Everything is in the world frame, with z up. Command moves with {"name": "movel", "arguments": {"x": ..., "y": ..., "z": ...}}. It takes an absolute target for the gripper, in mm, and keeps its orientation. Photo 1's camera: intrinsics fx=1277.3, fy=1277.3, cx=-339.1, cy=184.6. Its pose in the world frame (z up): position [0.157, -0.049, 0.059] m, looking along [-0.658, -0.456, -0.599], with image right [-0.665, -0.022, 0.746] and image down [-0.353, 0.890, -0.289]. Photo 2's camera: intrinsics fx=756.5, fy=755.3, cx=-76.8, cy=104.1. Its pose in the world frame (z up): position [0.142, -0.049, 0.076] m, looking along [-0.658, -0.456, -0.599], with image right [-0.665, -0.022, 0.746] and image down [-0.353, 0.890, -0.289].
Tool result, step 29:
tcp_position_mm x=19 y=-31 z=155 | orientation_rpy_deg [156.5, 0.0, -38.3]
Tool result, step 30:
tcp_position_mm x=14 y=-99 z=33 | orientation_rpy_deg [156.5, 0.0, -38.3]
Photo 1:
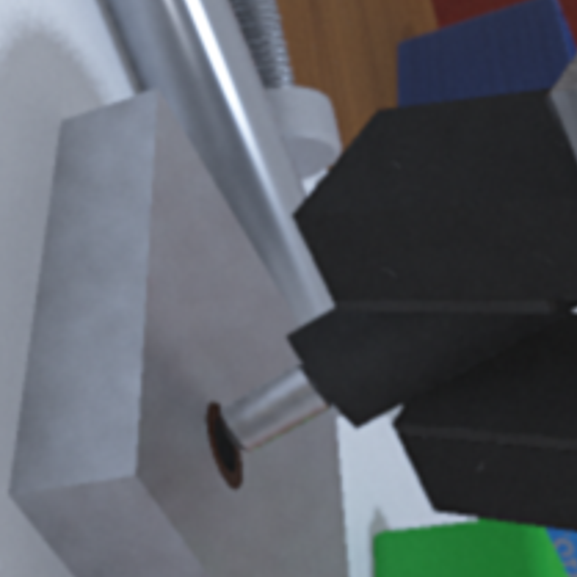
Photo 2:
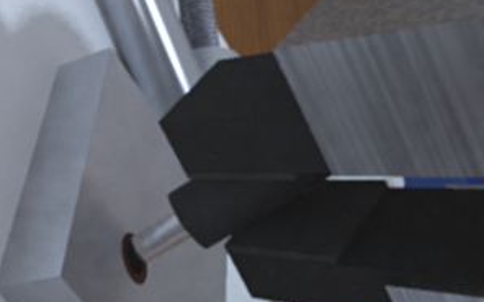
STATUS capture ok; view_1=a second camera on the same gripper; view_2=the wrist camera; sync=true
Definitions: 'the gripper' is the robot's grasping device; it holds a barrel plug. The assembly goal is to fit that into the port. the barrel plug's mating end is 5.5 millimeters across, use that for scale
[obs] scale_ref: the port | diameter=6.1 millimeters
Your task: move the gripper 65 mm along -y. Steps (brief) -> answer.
Now at x=14 y=-99 z=33
Move by x=0 y=-65 z=0
x: 14 + 0 = 14
y: -99 - 65 = -164
z: 33 + 0 = 33
Answer: {"name": "movel", "arguments": {"x": 14, "y": -164, "z": 33}}

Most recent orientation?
[156.5, 0.0, -38.3]

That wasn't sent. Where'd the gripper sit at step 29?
x=19 y=-31 z=155

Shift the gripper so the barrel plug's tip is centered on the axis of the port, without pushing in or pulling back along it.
{"name": "movel", "arguments": {"x": 14, "y": -98, "z": 33}}
